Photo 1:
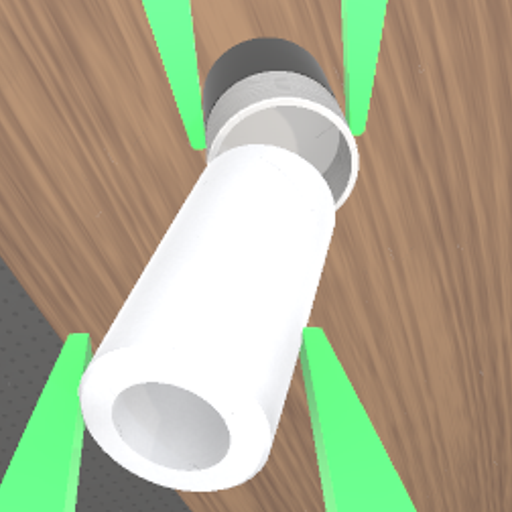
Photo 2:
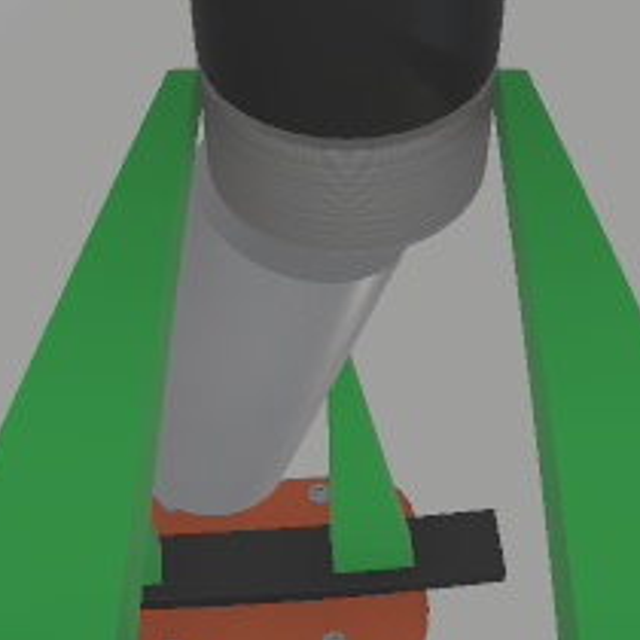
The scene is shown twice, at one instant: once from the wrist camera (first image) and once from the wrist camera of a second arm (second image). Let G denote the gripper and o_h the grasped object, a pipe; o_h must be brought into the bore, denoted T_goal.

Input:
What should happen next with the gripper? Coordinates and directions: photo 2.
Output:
Tilt the pipe's rear end 17 degrees right, pivoting on its leading end. Shift the pipe 6 mm right and 4 mm towards the camera. Then push it straight in.
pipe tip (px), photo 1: [264, 209]
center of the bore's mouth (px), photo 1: [283, 169]
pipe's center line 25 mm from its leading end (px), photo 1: [236, 273]
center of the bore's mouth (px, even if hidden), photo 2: [347, 151]
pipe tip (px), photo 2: [305, 190]
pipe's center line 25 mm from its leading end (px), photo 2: [259, 300]
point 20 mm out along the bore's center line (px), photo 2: [347, 253]
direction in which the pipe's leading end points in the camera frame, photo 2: [0.30, -0.71, -0.63]
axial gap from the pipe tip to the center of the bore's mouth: 11 mm
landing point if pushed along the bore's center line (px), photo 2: [303, 131]
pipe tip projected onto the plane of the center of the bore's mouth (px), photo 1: [260, 185]
